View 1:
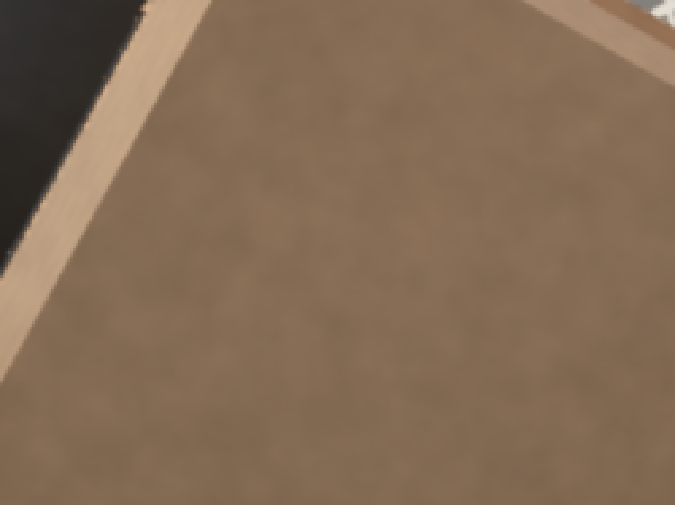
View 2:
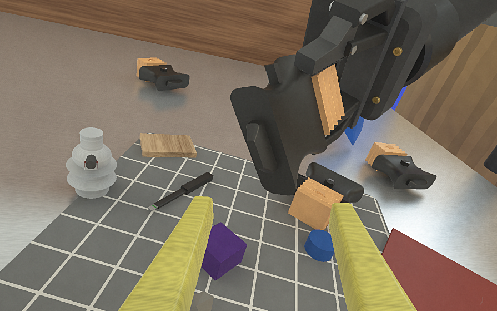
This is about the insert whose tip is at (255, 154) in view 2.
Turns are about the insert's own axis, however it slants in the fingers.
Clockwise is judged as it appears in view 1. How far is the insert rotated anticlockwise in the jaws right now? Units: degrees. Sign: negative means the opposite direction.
-29
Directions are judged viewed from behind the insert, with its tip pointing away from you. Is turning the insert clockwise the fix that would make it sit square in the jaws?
No
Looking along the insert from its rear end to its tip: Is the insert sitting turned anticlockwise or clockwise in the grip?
Clockwise
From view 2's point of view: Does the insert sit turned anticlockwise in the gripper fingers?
Yes
